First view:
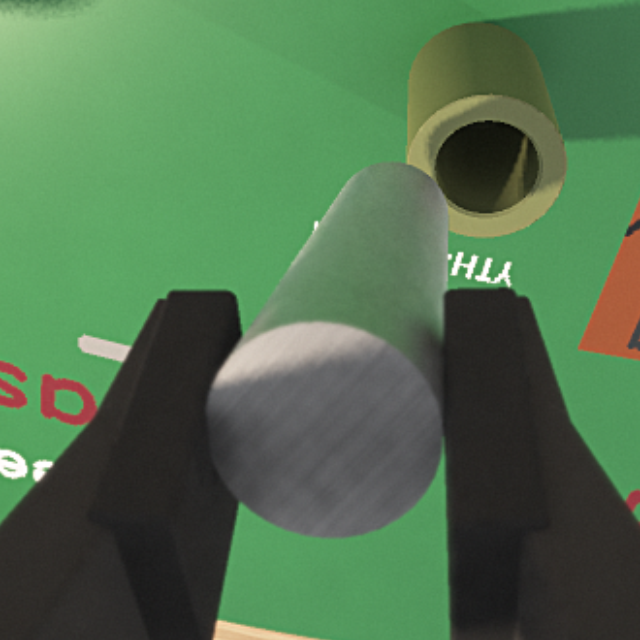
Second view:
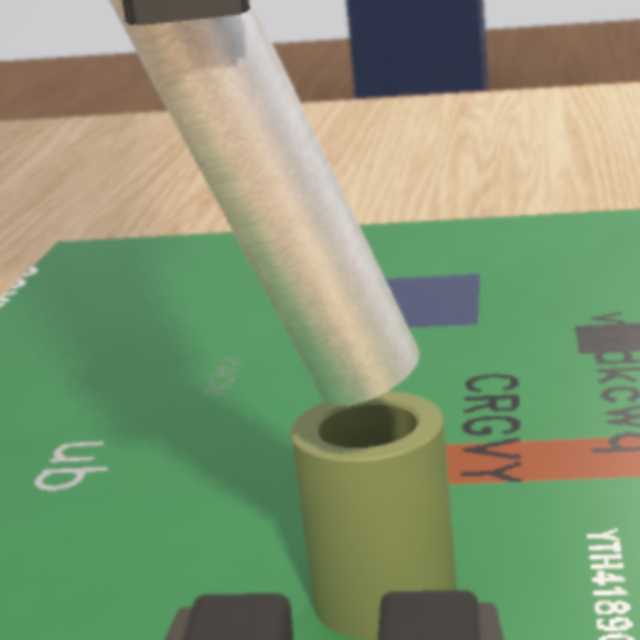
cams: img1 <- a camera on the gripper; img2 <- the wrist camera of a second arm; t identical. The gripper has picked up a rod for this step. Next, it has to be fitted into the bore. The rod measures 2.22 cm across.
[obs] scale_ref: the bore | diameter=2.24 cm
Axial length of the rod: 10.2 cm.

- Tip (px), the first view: x=391, y=218
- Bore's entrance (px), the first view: x=487, y=169
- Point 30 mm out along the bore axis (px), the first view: x=497, y=244
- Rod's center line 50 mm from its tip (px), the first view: x=369, y=286
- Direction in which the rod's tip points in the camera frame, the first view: [0.04, -0.09, 1.00]
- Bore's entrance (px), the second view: x=367, y=423
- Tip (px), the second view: x=369, y=372
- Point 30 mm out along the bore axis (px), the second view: x=353, y=299
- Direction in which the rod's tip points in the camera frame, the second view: [0.38, 0.80, 0.46]
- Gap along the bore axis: 21.2 mm
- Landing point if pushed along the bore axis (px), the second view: x=378, y=463
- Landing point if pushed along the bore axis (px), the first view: x=393, y=167
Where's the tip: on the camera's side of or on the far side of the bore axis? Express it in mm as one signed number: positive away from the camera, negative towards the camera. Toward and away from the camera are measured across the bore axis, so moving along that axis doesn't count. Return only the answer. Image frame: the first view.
-1.5
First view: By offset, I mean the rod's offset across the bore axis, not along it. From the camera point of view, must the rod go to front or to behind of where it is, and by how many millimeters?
To behind, 1.5 mm
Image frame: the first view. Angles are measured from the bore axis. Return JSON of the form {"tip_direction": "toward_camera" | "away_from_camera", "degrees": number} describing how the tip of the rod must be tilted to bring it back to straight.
{"tip_direction": "toward_camera", "degrees": 19}
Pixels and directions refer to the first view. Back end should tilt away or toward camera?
away
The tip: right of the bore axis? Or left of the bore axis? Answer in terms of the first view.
Left
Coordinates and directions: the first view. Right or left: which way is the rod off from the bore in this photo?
It's off to the left.
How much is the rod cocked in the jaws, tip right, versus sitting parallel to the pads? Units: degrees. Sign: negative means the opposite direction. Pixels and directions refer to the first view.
+2
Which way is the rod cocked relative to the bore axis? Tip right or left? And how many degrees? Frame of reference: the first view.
Right, 1 deg
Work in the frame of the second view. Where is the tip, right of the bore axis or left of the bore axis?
Right
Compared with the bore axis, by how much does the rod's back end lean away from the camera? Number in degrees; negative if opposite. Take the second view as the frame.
-4
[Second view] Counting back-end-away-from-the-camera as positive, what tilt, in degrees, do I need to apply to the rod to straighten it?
4 degrees
